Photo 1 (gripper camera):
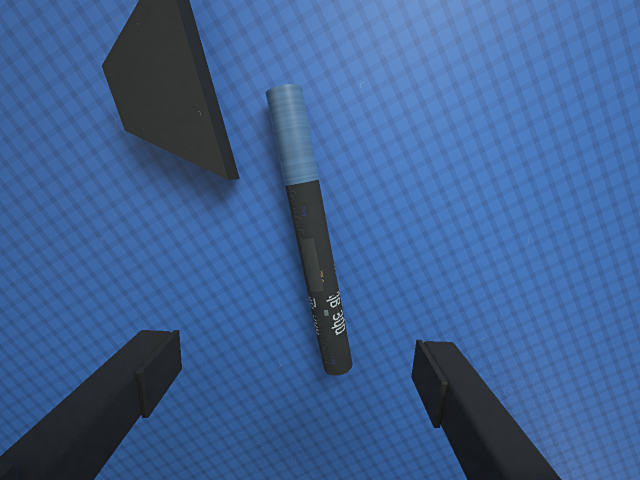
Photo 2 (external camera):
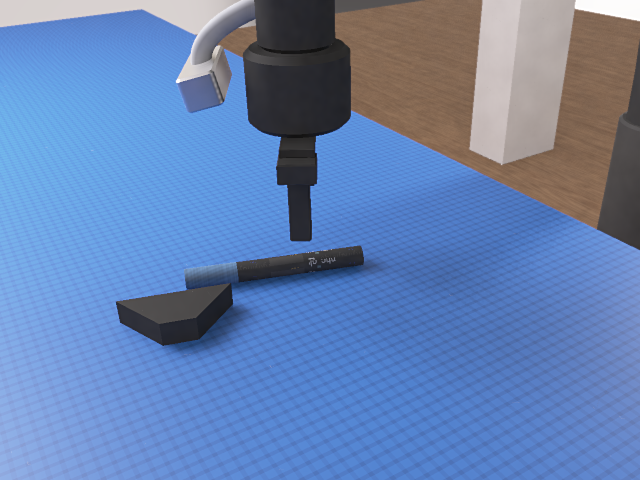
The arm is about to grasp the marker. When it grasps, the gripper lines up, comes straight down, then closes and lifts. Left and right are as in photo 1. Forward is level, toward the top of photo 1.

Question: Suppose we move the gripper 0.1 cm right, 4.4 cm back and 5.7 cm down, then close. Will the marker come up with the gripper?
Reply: Yes.

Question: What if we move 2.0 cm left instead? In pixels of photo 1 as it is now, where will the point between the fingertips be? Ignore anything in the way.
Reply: [238, 353]

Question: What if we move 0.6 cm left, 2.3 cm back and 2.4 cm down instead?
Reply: [289, 366]

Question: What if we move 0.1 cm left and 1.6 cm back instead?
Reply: [295, 394]

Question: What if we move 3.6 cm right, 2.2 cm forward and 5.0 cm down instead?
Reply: [378, 249]

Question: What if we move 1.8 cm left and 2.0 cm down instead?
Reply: [255, 322]

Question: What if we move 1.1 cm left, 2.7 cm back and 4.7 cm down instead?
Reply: [284, 343]

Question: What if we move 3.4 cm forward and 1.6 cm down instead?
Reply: [299, 244]

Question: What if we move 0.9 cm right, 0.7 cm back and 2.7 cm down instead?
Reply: [322, 329]
